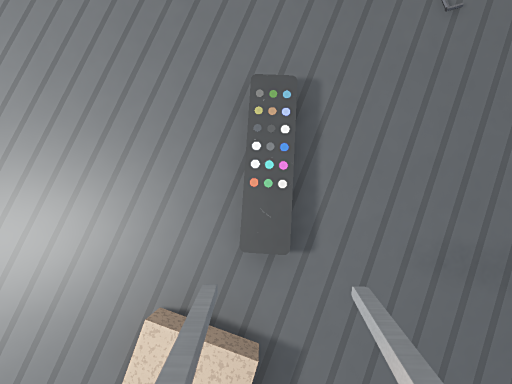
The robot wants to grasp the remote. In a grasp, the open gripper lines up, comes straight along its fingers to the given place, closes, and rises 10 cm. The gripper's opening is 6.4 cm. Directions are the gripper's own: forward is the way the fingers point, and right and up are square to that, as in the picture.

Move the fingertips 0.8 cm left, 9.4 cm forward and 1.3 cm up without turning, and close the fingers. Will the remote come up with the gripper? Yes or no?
Yes

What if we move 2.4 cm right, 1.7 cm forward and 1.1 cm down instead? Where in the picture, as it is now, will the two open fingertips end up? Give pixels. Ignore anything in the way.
(267, 287) and (383, 289)

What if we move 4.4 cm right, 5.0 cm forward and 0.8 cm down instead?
(295, 254) and (389, 255)

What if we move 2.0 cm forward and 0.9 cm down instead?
(224, 280) and (337, 281)

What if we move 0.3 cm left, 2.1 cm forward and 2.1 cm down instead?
(221, 296) and (330, 298)
